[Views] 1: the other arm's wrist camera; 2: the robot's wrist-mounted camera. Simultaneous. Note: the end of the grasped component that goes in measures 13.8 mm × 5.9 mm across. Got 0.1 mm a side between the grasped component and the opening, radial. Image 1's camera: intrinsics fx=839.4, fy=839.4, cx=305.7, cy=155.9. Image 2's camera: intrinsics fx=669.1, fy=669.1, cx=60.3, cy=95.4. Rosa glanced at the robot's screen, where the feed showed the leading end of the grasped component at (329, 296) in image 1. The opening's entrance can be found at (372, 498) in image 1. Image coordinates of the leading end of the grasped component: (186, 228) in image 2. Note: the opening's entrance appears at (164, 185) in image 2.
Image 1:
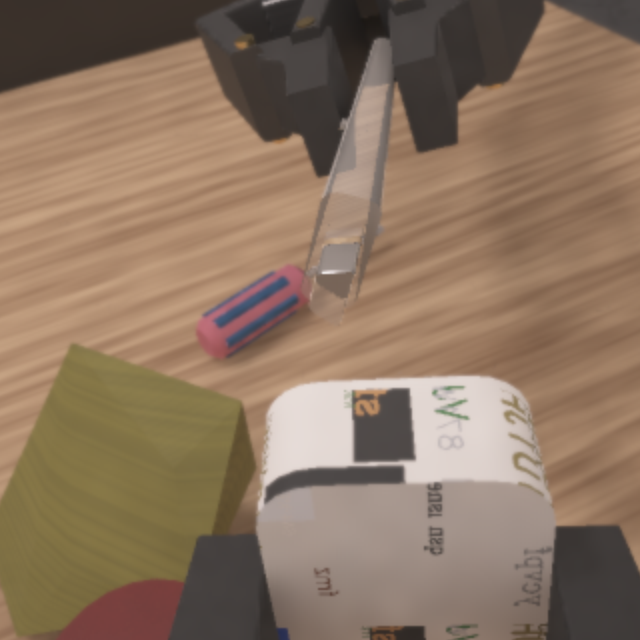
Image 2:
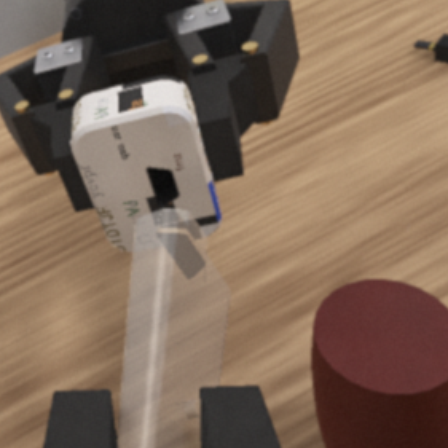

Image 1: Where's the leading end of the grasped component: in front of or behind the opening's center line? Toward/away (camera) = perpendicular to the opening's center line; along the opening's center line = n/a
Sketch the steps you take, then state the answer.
Image 1: tip at (329, 296), opening at (372, 498)
Image 2: tip at (186, 228), opening at (164, 185)
Let g be the gap along the axis, d the offset away from image 1's camera, and s the offset to the right in image 1
s ≈ -6.2 mm
In image 1 it looks 30.0 mm out along the axis: 0.8 g - 0.59 d - 0.02 s = 30.0
In image 2 it looks 9.7 mm out along the axis: 0.64 g + 0.75 d + 0.17 s = 9.7
Solving: g = 29.4 mm, d = -10.8 mm
Answer: in front
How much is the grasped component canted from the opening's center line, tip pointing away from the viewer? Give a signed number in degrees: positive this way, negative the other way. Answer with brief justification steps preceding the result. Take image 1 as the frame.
Tip at (329, 296)
50 mm back along its center line: (369, 119)
If it were straight, that would be at (333, 139)
The difference has a component of 21.3 px toward the viewer
At about 4.16 px/mm, that's 21.3 / 4.16 = 5.1 mm
Its tail end leans asin(5.1 / 50) = 6° that way, so its tip points away from the viewer
Answer: 6
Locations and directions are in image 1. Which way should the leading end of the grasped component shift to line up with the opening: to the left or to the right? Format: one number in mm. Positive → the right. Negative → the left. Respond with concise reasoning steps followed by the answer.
Tip at (329, 296), opening at (372, 498)
Gap along the axis ≈ 29.3 mm
Pushed straight in, it lands at (325, 445)
Its miss has a component of 46.7 px to the left
Scale that way ≈ 7.49 px/mm
Offset = 46.7 / 7.49 = 6.2 mm
Answer: 6.2
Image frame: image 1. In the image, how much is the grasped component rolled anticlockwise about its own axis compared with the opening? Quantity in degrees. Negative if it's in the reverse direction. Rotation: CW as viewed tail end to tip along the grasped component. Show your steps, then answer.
Across its tip, its midline runs from (312, 292) to (346, 300)
Matched to the opening, that would run from (312, 295) to (346, 297)
So it's rolled about 16° anticlockwise
Answer: 16
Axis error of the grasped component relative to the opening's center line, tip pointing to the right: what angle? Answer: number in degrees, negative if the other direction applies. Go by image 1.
-8
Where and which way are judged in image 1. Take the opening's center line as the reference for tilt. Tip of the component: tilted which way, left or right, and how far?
8° to the left
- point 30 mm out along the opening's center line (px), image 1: (367, 342)
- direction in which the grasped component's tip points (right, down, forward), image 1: [-0.18, 0.60, -0.78]
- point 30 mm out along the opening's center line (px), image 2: (174, 269)
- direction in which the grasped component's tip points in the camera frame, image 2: [0.23, -0.48, 0.85]
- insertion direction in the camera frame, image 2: [0.05, -0.53, 0.85]
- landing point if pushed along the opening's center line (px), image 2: (174, 149)
